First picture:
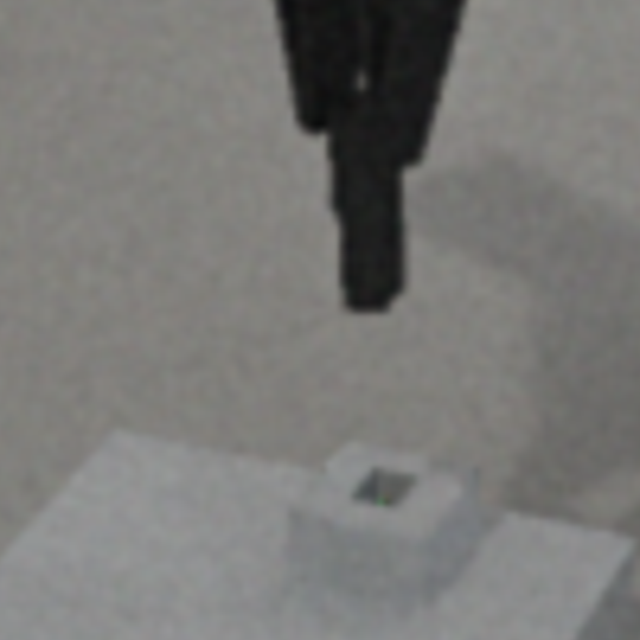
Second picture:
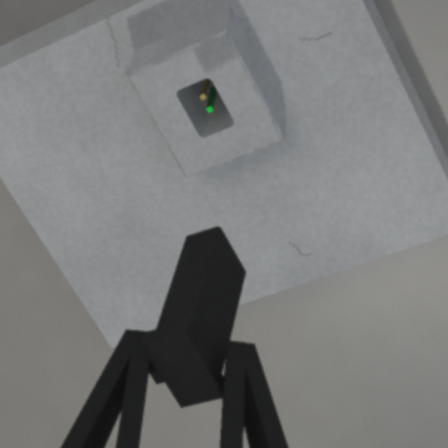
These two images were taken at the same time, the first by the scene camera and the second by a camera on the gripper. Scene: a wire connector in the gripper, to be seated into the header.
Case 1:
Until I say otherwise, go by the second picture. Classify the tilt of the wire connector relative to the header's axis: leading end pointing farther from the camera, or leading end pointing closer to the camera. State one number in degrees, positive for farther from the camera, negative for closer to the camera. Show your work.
Leading end at [216, 253]
10 mm back along its center line: [200, 309]
If it were straight, that would be at [209, 307]
The difference has a component of 3.7 px farther from the camera
At about 7.64 px/mm, that's 3.7 / 7.64 = 0.5 mm
Its back end leans asin(0.5 / 10) = 3° that way, so its leading end points closer to the camera
Answer: -3
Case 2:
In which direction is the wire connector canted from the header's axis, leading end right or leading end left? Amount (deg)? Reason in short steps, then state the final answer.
Leading end at [216, 253]
10 mm back along its center line: [200, 309]
If it were straight, that would be at [209, 307]
The difference has a component of 7.9 px left
At about 9.6 px/mm, that's 7.9 / 9.6 = 0.8 mm
Its back end leans asin(0.8 / 10) = 5° that way, so its leading end points right
Answer: right, 5 degrees
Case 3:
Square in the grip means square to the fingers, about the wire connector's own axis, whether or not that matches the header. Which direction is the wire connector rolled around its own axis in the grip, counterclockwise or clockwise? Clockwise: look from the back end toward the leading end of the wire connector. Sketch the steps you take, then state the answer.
Across its leading end, its midline runs from [198, 258] to [234, 248]
Square in the fingers, that would run from [196, 250] to [236, 257]
So it's rolled about 32° counterclockwise
Answer: counterclockwise
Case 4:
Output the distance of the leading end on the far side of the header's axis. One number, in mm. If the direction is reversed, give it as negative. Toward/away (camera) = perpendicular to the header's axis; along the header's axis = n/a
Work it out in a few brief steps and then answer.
The second picture: leading end at [216, 253], header at [205, 108]
The first picture: leading end at [374, 300], header at [385, 487]
Let g be the gap along the axis, d the offset away from the second picture's camera, and s the offset to the right in the second picture
s ≈ 4.1 mm
In the second picture it looks 15.8 mm out along the axis: 0.45 g + 0.89 d - 0.03 s = 15.8
In the first picture it looks 18.0 mm out along the axis: 0.88 g - 0.29 d - 0.38 s = 18.0
Solving: g = 24.1 mm, d = 5.7 mm
Answer: 5.7
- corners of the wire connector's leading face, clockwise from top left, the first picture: [365, 283], [408, 288], [384, 316], [340, 312]
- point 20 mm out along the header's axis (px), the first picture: [394, 308]
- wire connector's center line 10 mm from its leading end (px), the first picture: [370, 203]
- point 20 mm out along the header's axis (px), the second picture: [190, 187]
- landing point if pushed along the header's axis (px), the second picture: [230, 150]
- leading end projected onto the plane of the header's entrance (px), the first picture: [363, 518]
